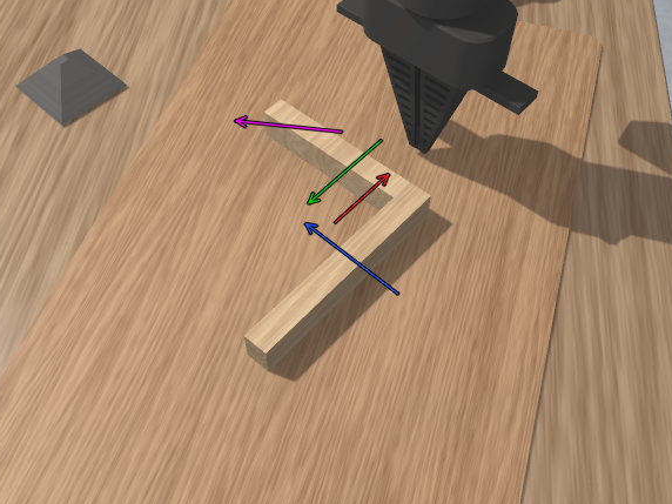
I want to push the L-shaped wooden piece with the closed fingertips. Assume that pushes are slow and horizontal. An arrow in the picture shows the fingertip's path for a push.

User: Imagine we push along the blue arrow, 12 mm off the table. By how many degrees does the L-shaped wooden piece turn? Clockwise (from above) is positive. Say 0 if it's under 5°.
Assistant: 17
